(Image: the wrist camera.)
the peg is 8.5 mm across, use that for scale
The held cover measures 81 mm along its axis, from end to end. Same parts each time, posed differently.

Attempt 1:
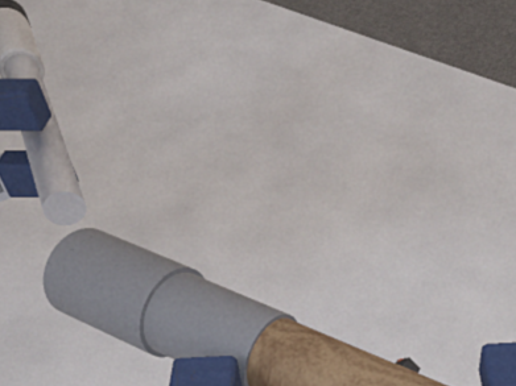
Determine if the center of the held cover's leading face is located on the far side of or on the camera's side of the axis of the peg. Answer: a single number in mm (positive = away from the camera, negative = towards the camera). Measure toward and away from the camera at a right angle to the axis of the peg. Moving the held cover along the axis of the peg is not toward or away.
-5.5
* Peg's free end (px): x=64, y=208

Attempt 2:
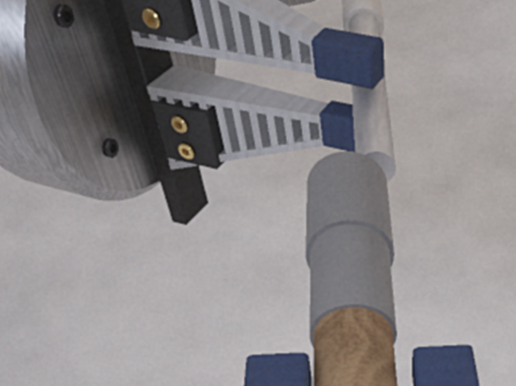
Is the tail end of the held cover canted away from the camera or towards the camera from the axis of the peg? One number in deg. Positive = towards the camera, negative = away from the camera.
0
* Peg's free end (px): x=376, y=168

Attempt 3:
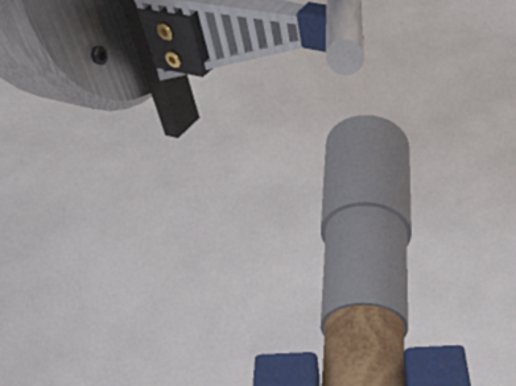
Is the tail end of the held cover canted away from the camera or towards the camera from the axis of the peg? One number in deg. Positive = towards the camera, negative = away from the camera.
-8
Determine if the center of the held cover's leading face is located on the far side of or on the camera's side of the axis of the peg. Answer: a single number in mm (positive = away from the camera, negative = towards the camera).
2.3
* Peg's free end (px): x=345, y=57

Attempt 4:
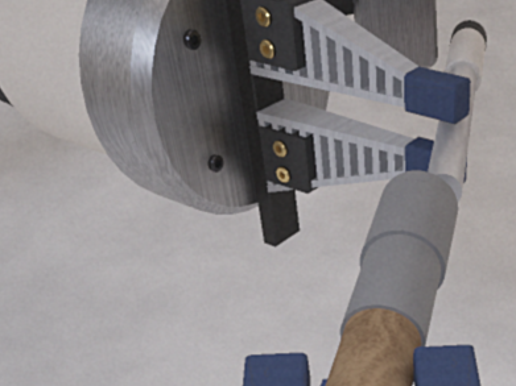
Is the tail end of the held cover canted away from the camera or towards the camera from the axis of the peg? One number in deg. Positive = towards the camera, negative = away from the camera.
-2
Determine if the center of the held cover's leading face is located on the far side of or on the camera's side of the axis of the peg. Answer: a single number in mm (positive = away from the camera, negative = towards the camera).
-0.4
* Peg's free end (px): x=443, y=191

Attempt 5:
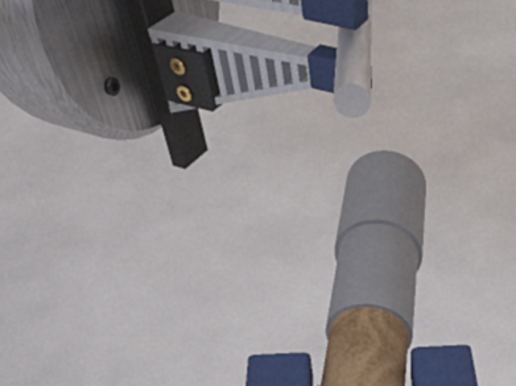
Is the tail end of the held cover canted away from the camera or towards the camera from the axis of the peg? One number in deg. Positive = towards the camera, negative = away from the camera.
0
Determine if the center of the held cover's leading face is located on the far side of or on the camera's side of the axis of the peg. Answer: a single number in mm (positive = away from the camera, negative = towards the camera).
4.4
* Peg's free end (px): x=352, y=101

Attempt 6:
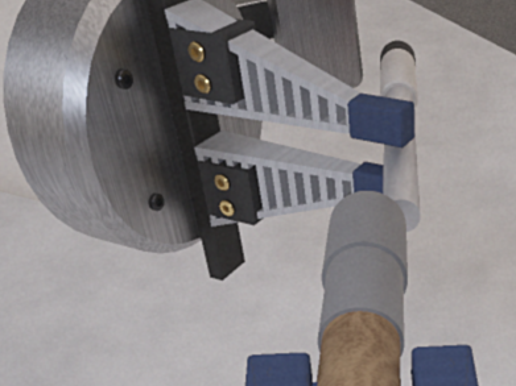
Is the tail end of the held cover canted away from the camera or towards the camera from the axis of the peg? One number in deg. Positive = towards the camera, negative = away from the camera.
3
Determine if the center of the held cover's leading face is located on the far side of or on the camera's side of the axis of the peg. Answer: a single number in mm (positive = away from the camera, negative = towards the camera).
-0.6
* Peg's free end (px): x=401, y=216

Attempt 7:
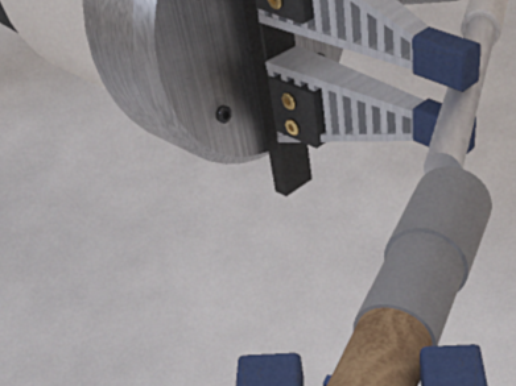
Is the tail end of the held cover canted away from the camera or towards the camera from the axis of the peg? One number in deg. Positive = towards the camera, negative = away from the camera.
2
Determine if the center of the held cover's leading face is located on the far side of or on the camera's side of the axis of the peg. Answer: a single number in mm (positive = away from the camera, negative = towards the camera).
0.7
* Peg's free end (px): x=442, y=169

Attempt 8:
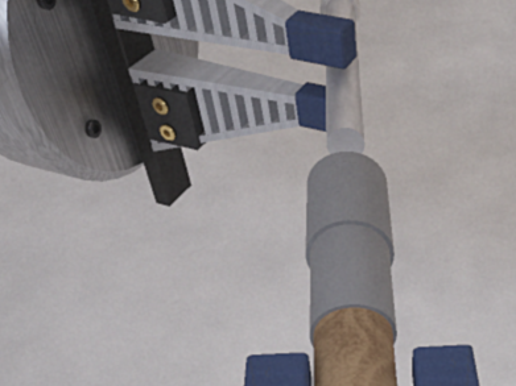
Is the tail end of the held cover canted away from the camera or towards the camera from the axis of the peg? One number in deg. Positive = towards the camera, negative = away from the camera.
0
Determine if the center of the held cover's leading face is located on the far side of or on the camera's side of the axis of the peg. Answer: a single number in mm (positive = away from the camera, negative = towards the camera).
0.0
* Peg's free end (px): x=345, y=144
